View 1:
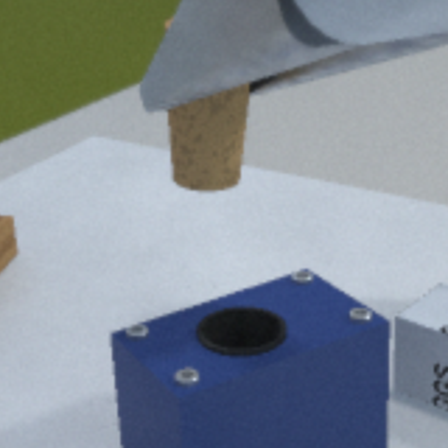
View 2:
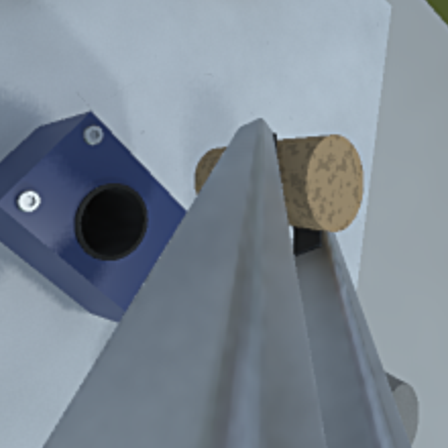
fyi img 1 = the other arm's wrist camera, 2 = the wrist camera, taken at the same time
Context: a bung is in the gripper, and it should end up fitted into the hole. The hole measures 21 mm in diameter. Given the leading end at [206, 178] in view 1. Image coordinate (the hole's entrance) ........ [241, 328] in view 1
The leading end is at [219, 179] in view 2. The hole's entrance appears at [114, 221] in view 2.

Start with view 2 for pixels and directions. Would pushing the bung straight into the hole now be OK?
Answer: Not yet. Swing the bung's tail end 3 deg up in the image and 2 deg towards the camera, pivoting on its leading end. Move the bung 1.19 cm down in the image and 1.24 cm towards the camera. Then slide it straight in.
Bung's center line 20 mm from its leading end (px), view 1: [207, 105]
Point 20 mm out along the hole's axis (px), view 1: [238, 260]
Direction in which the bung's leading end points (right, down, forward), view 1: [0.00, 0.92, 0.40]
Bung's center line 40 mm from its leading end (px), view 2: [333, 182]
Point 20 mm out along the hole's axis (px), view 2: [148, 222]
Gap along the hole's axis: 3.65 cm
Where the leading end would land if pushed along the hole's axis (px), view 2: [150, 183]
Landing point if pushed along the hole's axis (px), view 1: [212, 301]
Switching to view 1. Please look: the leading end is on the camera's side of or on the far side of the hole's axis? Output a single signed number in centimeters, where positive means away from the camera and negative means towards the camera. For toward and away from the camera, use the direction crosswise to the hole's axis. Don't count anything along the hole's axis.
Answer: 1.55
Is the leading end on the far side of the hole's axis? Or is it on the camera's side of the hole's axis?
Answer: Far side
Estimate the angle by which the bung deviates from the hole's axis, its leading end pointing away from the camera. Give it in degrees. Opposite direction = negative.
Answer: -1
